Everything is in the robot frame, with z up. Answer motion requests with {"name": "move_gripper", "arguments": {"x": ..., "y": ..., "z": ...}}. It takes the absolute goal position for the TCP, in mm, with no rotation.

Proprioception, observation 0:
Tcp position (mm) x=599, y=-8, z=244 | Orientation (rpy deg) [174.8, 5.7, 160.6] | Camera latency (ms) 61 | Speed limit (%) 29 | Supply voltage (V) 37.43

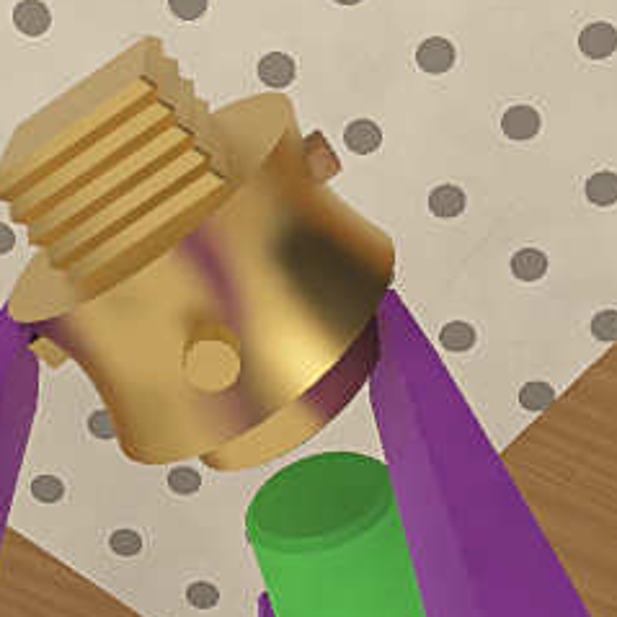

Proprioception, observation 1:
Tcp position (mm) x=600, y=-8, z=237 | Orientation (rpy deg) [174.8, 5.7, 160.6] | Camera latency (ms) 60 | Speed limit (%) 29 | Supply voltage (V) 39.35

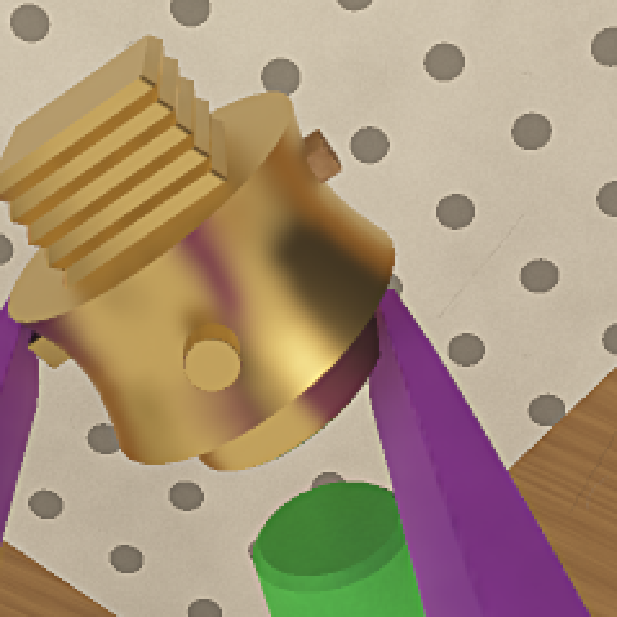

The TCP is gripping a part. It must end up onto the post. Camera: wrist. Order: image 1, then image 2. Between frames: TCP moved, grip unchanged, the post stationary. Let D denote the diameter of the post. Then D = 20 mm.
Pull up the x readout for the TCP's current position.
600
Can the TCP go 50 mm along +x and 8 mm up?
{"name": "move_gripper", "arguments": {"x": 650, "y": -8, "z": 245}}
